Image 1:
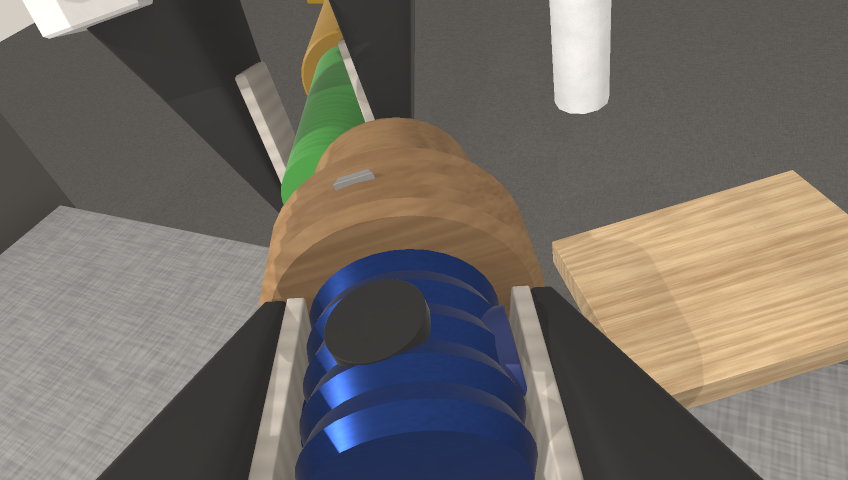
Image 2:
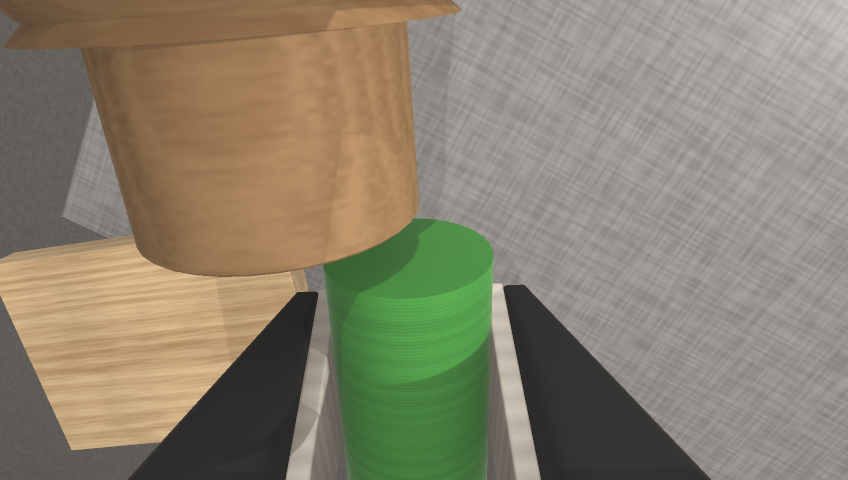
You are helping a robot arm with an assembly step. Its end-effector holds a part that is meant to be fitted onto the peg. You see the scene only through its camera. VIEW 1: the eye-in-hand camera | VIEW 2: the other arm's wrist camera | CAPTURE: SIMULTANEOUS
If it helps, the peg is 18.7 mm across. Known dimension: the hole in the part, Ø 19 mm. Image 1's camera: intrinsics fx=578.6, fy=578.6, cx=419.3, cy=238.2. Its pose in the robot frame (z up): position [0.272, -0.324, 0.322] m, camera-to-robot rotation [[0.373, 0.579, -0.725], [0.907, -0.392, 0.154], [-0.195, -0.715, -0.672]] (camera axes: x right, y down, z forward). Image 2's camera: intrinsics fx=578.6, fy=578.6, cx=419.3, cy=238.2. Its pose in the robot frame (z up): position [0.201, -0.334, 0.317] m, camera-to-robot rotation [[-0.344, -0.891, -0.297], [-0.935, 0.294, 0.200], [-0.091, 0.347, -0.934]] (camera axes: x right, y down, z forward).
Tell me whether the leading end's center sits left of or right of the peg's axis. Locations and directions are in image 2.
Left

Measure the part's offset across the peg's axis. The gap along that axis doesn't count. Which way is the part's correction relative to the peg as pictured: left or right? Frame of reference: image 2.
Right

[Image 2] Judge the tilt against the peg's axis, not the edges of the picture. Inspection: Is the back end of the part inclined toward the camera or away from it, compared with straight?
The back end is inclined 3° away from the camera.

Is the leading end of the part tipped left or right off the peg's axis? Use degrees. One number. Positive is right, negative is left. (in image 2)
1
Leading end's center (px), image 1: [394, 189]
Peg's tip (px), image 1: [330, 195]
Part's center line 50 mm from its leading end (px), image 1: [415, 440]
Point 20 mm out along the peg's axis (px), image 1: [320, 262]
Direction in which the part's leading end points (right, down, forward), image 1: [-0.08, -0.62, 0.78]
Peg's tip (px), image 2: [407, 253]
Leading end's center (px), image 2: [283, 215]
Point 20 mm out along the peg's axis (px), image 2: [399, 66]
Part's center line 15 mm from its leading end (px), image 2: [259, 68]
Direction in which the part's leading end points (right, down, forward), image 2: [0.06, 0.91, 0.40]
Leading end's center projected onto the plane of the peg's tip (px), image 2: [290, 259]
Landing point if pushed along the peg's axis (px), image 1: [394, 174]

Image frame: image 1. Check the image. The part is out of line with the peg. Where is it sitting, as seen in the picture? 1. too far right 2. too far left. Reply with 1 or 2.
1
